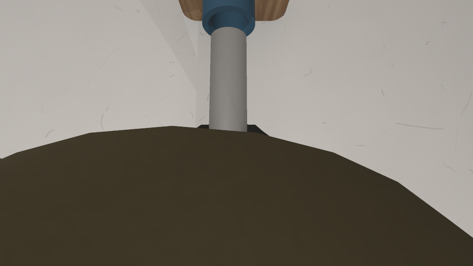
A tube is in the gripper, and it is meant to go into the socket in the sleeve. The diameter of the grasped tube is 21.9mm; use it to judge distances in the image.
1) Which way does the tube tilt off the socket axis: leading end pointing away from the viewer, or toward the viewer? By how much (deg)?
0°
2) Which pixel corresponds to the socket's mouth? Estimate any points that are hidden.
(228, 25)
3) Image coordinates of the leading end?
(228, 38)
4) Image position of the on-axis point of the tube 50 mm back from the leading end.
(228, 117)
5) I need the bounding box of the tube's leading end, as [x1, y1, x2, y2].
[210, 27, 246, 48]
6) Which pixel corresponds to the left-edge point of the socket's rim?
(210, 24)
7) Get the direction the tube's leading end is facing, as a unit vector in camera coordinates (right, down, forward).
[0.00, -0.99, 0.15]
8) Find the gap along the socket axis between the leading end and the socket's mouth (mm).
8.8 mm
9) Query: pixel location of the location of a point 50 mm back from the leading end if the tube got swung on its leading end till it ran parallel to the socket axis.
(228, 117)
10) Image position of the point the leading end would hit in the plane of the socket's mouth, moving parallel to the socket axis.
(228, 25)
